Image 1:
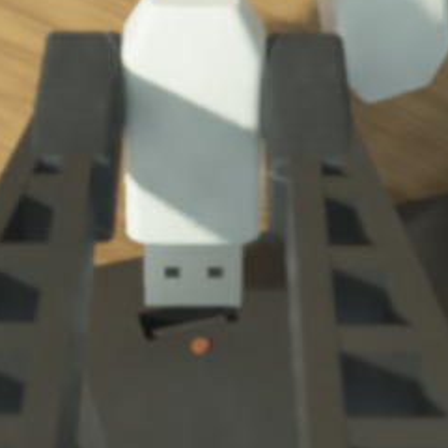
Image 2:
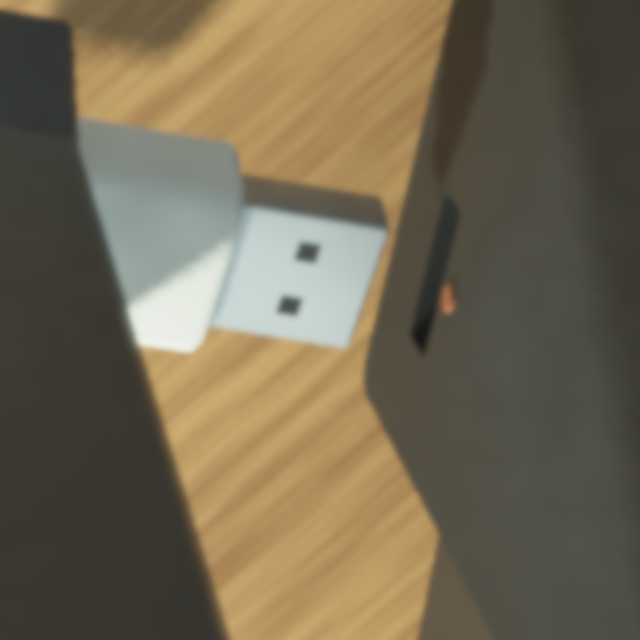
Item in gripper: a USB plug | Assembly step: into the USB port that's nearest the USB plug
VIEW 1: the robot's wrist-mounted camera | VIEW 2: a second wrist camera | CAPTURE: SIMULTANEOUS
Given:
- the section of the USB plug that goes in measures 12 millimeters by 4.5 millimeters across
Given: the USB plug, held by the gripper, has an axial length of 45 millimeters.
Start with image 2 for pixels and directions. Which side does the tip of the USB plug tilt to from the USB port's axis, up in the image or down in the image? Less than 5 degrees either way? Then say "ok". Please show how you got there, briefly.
Tip at (365, 273)
20 mm back along its center line: (117, 231)
If it were straight, that would be at (117, 231)
The difference has a component of 0.0 px up in the image
At about 12.95 px/mm, that's 0.0 / 12.95 = 0.0 mm
Its tail end leans asin(0.0 / 20) = 0° that way
=> ok
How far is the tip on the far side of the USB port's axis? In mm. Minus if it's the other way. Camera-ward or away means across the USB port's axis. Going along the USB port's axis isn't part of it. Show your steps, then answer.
Image 2: tip at (365, 273), USB port at (434, 274)
Image 1: tip at (193, 293), USB port at (188, 317)
Let g be the gap along the axis, d the offset away from image 2's camera, and s the offset downward in image 2
s ≈ 0.8 mm
In image 2 it looks 5.3 mm out along the axis: 0.95 g + 0.3 d = 5.3
In image 1 it looks 0.7 mm across the axis (right is positive): -0.56 d - 0.83 s = 0.7
Solving: g = 6.3 mm, d = -2.4 mm
=> -2.4
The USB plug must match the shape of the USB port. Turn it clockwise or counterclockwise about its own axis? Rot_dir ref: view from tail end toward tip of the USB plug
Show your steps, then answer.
Across its tip, its midline runs from (344, 331) to (387, 212)
Matched to the USB port, that would run from (348, 343) to (382, 201)
So it's rolled about 17° clockwise
=> Counterclockwise
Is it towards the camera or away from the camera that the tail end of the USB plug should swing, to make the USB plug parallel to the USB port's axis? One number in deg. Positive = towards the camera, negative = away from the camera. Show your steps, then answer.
If it were straight, the USB plug would be seen about 74° from end-on
It's seen about 74° from end-on
Its tail end leans 74 - 74 = 0°
=> 0
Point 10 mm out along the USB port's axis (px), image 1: (188, 258)
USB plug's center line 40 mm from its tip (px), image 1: (194, 29)
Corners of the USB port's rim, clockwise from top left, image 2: (445, 190), (461, 211), (424, 359), (409, 335)
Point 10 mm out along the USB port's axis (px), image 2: (313, 254)
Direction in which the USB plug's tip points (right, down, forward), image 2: [0.98, 0.17, 0.10]
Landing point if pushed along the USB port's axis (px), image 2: (442, 285)
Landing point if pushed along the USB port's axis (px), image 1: (193, 330)
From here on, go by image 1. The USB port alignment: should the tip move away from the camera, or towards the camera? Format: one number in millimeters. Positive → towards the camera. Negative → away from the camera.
-2.4
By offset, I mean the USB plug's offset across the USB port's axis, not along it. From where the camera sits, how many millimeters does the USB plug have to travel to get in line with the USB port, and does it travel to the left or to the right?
0.7 mm, to the left
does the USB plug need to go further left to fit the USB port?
yes
